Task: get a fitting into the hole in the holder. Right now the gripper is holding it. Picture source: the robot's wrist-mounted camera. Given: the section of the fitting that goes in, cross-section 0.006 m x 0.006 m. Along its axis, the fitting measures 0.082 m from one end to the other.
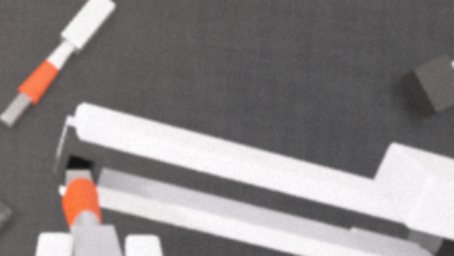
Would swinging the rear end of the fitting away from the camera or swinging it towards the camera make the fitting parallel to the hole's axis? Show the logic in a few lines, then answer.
If it were straight, the fitting would be seen about 21° from end-on
It's seen about 15° from end-on
Its rear end leans 21 - 15 = 6° towards the camera, so its leading end points away from the camera
So: Away
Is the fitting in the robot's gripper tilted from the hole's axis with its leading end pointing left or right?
Left
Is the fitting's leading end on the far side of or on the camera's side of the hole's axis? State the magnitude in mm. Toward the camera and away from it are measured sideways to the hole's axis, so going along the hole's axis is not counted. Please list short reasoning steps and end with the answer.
Leading end at [77, 181], hole at [79, 170]
Gap along the axis ≈ 4.0 mm
Pushed straight in, it lands at [78, 176]
Its miss has a component of 6.4 px away from the camera
Scale that way ≈ 3.67 px/mm
Offset = 6.4 / 3.67 = 1.7 mm
So: Far side, 1.7 mm
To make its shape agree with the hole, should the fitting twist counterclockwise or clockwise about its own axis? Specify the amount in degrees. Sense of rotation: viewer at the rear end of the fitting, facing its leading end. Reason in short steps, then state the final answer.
Across its leading end, its midline runs from [65, 181] to [89, 181]
Matched to the hole, that would run from [66, 178] to [89, 184]
So it's rolled about 15° counterclockwise
So: Clockwise, 15 degrees
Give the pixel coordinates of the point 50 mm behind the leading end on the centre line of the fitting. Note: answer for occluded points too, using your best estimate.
[90, 250]
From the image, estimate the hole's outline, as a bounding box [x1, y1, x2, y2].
[62, 154, 95, 185]
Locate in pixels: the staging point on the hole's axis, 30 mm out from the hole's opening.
[74, 216]
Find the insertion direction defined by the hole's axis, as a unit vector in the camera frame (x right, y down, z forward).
[0.02, -0.40, 0.92]
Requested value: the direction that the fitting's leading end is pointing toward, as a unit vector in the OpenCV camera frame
[-0.06, -0.31, 0.95]
